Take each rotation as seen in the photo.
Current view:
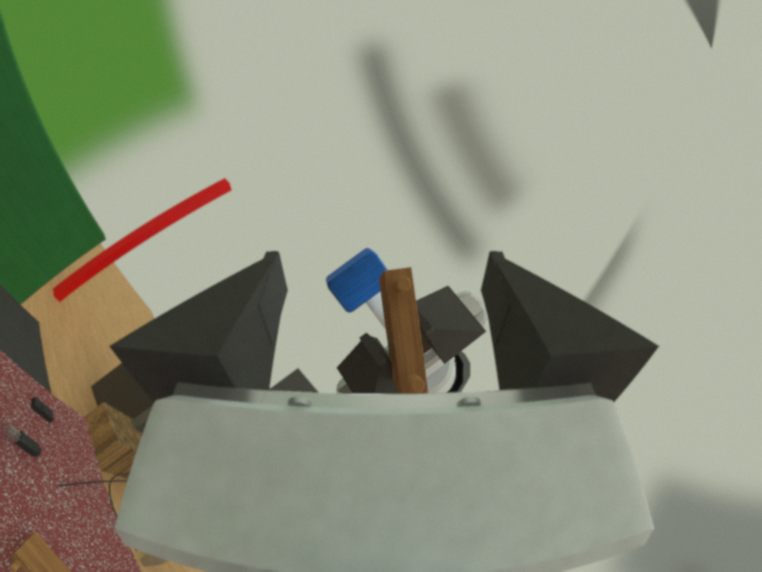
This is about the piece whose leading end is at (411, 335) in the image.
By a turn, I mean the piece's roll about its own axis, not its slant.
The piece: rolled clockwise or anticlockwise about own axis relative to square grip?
Clockwise
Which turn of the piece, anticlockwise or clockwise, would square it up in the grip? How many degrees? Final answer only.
Anticlockwise, 28.6°
